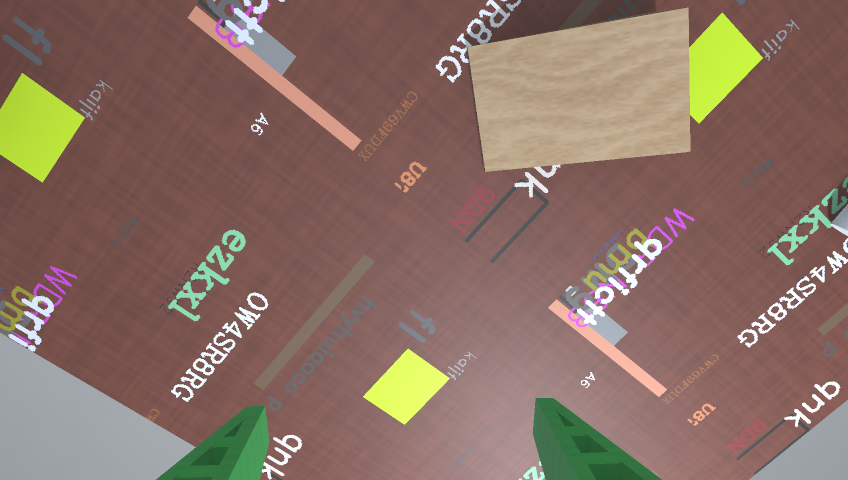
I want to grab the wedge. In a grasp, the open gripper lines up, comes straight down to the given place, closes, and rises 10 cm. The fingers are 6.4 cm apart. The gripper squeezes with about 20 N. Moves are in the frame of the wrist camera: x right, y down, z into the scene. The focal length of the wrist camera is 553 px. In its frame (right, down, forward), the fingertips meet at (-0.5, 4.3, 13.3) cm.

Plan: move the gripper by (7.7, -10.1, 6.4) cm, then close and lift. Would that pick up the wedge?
No.

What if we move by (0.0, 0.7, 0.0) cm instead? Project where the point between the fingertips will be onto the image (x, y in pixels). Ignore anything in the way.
(402, 448)

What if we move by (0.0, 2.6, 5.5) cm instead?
(408, 444)

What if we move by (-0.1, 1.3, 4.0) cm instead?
(403, 421)

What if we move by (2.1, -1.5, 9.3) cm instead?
(462, 307)

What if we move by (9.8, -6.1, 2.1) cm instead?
(759, 175)

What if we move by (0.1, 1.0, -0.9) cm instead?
(405, 476)

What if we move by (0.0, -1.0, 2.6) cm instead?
(405, 354)
